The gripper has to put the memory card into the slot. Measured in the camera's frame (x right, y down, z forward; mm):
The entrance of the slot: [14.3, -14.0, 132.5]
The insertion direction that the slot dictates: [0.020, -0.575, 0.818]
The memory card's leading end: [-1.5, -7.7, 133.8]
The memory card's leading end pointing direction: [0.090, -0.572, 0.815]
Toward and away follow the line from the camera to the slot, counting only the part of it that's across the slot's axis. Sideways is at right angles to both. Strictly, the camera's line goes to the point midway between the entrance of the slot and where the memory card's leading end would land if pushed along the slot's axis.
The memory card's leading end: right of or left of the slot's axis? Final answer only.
left
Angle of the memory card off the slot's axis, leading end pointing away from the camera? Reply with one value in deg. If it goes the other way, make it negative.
0
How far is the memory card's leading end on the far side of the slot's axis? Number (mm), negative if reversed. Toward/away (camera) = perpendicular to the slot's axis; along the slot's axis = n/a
4.9
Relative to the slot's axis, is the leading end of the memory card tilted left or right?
right
